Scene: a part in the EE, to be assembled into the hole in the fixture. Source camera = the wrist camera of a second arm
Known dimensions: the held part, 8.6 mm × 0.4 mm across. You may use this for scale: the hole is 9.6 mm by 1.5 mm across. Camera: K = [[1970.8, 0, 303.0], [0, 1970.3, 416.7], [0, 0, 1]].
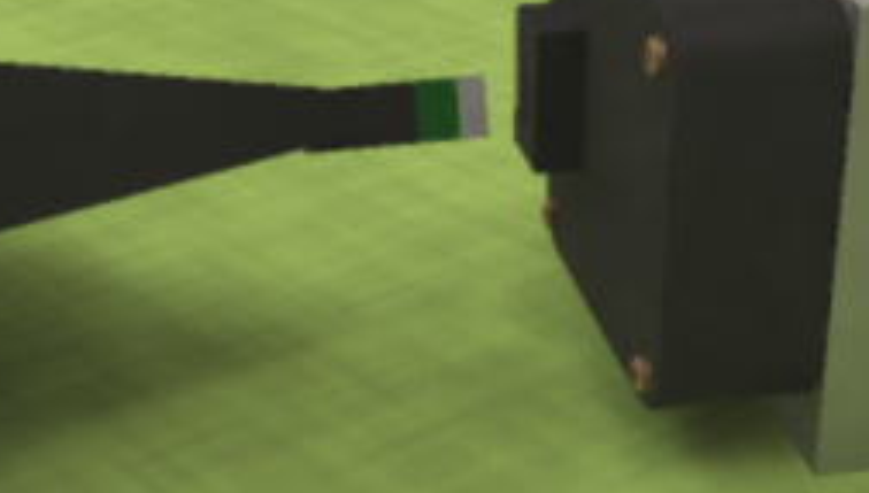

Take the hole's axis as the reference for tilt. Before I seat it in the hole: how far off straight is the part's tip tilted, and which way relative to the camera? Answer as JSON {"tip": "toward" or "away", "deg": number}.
{"tip": "away", "deg": 6}

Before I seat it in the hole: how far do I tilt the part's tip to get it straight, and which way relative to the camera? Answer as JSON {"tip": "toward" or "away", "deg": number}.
{"tip": "toward", "deg": 6}

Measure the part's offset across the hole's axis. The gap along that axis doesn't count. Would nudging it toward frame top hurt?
No

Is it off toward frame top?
No
